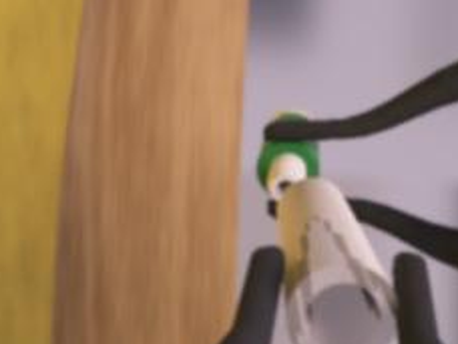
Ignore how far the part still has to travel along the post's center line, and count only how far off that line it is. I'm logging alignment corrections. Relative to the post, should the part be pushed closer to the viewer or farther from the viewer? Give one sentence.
It should be pushed farther from the viewer.
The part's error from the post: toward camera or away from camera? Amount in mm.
Toward camera, 0.9 mm.
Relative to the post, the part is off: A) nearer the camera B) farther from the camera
A
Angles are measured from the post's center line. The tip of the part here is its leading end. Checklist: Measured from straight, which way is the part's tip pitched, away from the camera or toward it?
The tip is pitched 8° away from the camera.
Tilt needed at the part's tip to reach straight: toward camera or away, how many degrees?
Toward, 8°
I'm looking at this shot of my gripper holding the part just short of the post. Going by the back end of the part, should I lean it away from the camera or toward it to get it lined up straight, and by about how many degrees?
Away from the camera, 8°
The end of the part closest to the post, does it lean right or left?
It leans left.
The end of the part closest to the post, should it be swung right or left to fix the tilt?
It should be swung right.
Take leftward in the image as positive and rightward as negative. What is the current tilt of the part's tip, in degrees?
4°
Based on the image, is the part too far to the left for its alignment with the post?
No
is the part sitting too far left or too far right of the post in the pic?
too far right
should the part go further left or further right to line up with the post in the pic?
further left
